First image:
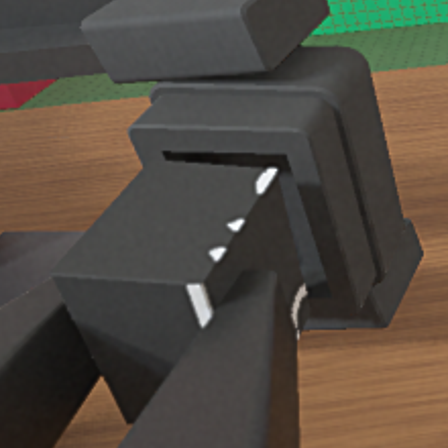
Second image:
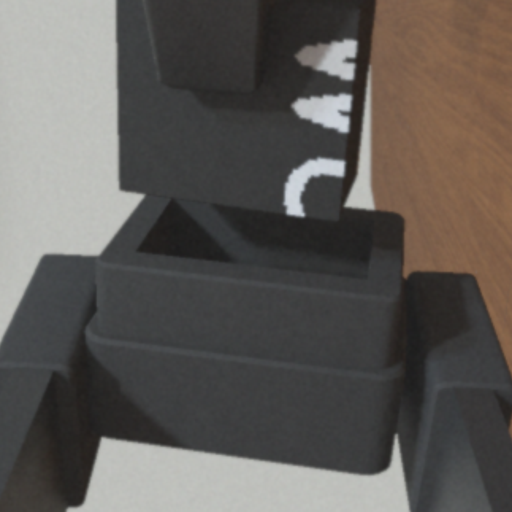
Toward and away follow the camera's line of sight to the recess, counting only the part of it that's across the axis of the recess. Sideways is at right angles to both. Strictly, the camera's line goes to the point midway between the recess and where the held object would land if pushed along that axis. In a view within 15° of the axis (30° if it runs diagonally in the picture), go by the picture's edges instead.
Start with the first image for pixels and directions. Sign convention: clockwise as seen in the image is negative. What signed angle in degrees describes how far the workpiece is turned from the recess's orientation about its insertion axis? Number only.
-4

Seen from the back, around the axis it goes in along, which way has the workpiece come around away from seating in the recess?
Clockwise

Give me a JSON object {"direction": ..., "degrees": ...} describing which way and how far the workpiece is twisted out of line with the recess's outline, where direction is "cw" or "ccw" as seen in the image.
{"direction": "cw", "degrees": 4}

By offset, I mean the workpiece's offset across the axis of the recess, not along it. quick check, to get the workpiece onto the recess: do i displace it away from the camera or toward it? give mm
away from the camera, 3 mm

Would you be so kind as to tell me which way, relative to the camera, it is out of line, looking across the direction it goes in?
Toward the camera

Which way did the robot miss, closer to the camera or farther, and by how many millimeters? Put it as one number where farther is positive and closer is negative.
-3 mm

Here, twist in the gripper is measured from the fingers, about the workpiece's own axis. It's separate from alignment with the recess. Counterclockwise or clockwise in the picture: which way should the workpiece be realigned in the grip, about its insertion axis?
counterclockwise

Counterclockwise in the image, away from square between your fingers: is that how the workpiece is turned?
No
